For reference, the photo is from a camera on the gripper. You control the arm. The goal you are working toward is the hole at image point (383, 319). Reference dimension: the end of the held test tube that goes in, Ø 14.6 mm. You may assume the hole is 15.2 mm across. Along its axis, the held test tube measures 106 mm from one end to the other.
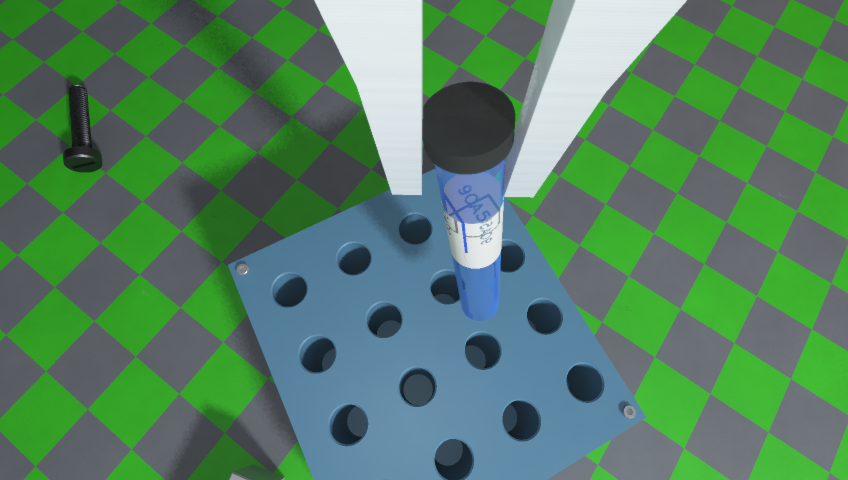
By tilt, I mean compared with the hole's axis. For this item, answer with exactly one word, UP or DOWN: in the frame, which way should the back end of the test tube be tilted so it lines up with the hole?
DOWN
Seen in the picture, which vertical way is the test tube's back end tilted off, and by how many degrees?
Up, 7°
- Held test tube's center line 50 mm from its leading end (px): [475, 248]
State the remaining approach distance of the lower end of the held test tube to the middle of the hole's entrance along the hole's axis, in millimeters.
Can't tell exactly from nearly end-on: about 13 to 34 mm. A look from the side would help.
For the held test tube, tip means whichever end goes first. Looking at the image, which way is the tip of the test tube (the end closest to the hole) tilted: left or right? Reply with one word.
right
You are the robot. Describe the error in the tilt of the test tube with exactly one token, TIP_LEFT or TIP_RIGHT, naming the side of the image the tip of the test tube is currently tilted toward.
TIP_RIGHT
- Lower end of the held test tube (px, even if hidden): [479, 303]
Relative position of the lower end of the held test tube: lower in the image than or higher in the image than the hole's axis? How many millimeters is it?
Higher, 1.7 mm
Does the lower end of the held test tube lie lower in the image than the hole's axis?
No
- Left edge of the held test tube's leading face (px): [462, 304]
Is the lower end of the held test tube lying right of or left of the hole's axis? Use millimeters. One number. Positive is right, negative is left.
39.1
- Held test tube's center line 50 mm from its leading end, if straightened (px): [500, 267]
